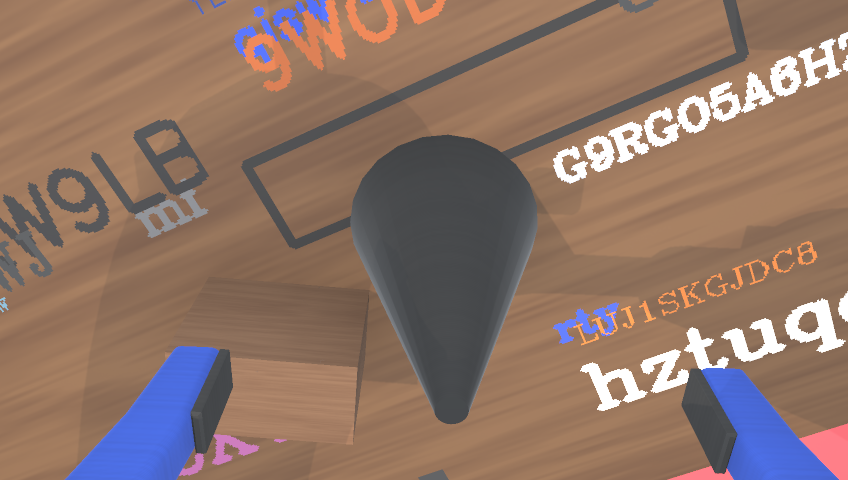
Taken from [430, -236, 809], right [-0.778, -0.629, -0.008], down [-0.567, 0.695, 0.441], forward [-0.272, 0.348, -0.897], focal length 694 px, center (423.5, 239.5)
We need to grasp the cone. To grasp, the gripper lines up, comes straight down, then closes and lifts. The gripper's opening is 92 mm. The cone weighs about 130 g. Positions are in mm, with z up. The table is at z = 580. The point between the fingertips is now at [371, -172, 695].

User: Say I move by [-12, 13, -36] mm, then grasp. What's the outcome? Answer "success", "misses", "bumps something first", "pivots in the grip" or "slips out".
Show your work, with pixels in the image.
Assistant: Open fingertips: [279, 339] and [631, 353]
Their height above the table: 78 mm
Way in: clear.
The fingers overlap it by 24 mm from their tips.
Width at the pads: 21 mm
Once gripped, the pads press on it about 15° from head-on.
Weight: about 130 g
Center of mass: [445, 262], 2 mm horizontally from the middle of where it's gripped
The pads can hold that.
Answer: success
